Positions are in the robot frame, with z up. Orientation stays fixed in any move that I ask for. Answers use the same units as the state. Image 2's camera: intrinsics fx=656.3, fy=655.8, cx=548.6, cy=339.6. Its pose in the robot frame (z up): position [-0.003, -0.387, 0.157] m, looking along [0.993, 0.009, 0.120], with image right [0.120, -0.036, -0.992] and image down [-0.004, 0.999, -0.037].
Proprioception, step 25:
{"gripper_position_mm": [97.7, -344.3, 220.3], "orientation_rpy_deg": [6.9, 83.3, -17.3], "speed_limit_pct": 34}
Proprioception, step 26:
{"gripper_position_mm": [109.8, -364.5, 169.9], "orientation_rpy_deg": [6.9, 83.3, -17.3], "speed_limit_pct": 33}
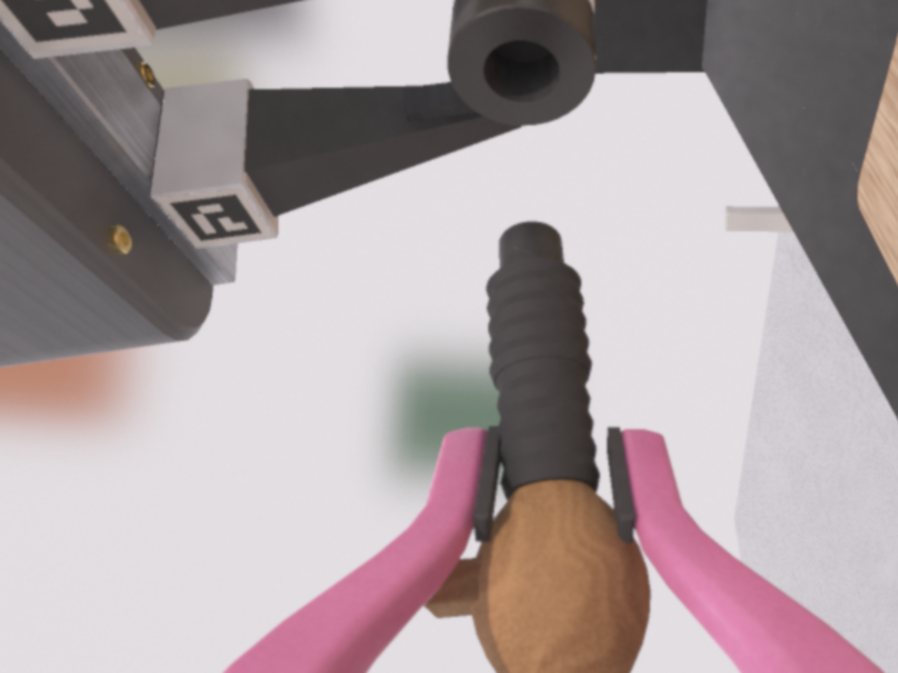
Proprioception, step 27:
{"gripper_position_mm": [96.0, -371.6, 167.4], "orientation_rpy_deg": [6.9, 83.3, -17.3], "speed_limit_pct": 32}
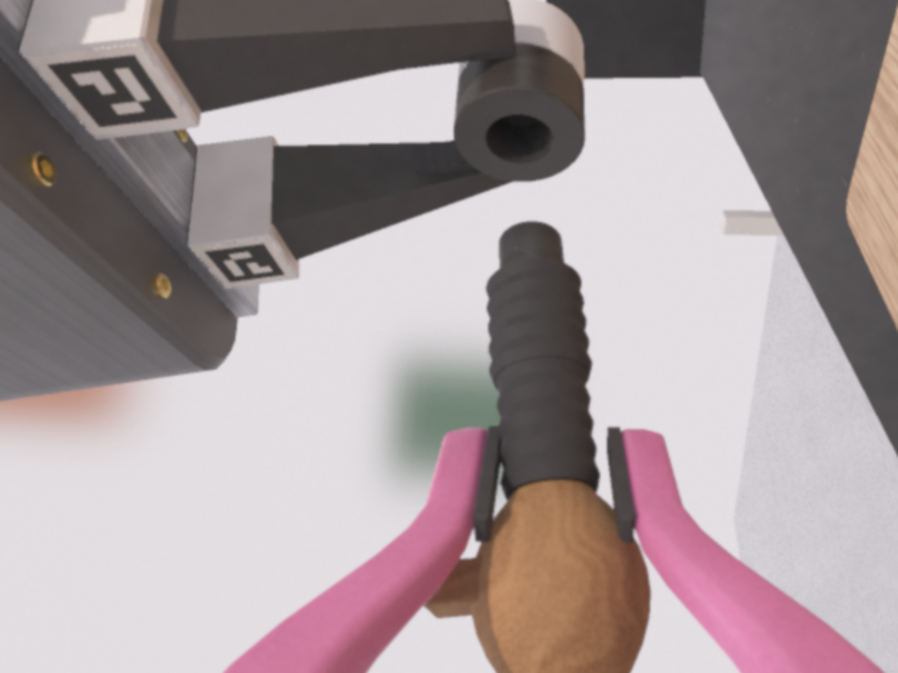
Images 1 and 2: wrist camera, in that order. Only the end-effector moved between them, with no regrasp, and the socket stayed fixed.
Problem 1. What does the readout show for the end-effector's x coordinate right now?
96.0 mm

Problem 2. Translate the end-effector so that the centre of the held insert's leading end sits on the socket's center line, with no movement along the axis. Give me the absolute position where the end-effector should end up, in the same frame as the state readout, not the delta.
[94.4, -372.2, 169.6]
